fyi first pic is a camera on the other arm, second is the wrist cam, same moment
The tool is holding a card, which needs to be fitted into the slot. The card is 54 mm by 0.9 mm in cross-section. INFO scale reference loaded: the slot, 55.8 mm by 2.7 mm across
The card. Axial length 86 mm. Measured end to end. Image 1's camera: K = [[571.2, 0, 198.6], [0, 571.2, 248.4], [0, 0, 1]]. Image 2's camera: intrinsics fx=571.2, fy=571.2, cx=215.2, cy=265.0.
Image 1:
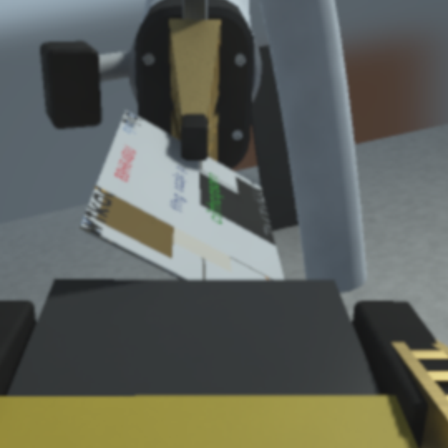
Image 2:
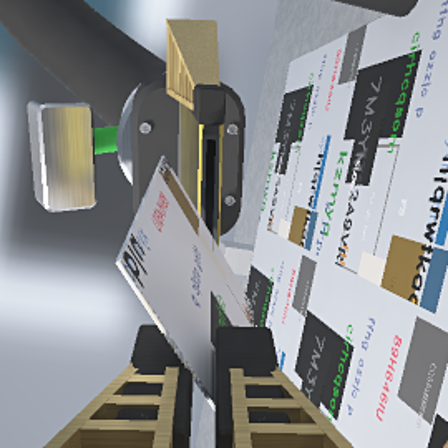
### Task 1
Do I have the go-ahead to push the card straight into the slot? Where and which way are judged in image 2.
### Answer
No. Roll the card 30.9° clockwise, as seen from its rear end. Then slide it straight in.
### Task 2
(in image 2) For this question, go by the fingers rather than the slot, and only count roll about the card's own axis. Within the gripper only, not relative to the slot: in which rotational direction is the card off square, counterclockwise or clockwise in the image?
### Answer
Counterclockwise
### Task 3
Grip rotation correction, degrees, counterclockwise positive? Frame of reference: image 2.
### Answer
-30.9°
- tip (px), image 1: (194, 285)
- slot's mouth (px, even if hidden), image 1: (194, 289)
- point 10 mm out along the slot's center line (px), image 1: (194, 265)
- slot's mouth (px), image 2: (208, 230)
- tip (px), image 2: (208, 232)
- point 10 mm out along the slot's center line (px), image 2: (208, 240)
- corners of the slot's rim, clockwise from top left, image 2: (206, 139), (215, 139), (210, 311), (202, 311)
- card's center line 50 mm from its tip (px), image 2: (206, 301)
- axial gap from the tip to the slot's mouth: 1.5 mm
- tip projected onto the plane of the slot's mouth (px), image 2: (208, 230)
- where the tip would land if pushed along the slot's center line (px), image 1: (194, 289)
